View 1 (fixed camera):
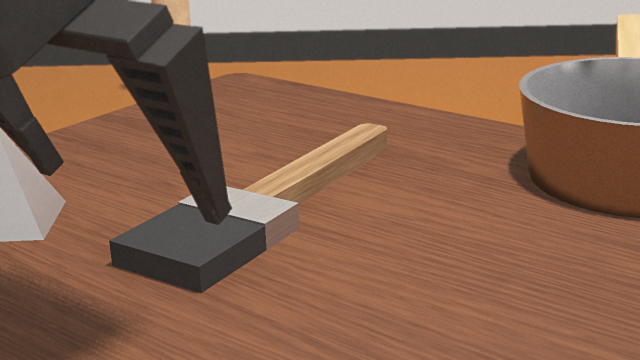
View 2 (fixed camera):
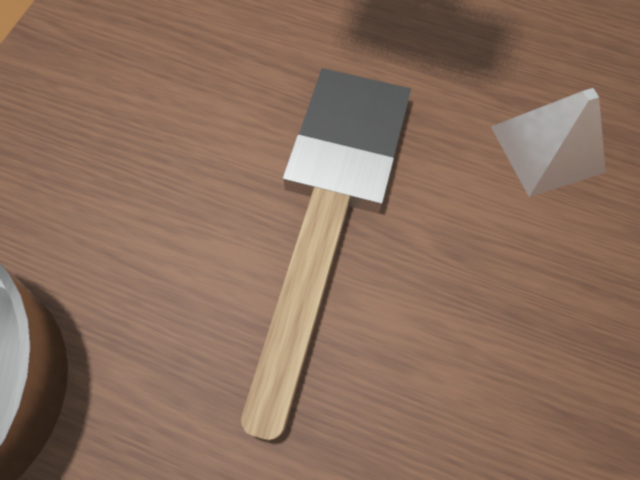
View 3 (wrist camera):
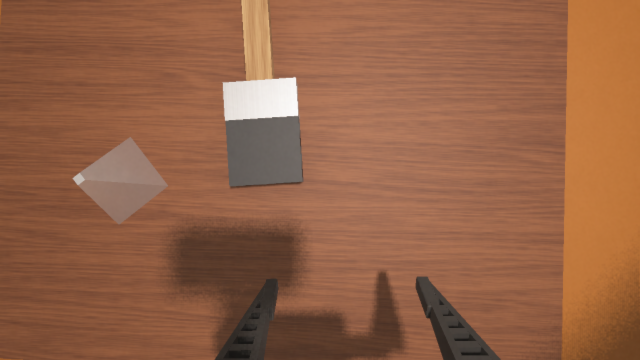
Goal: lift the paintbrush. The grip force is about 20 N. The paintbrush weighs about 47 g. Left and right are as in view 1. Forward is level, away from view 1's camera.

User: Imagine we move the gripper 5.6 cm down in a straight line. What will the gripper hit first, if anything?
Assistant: Nothing
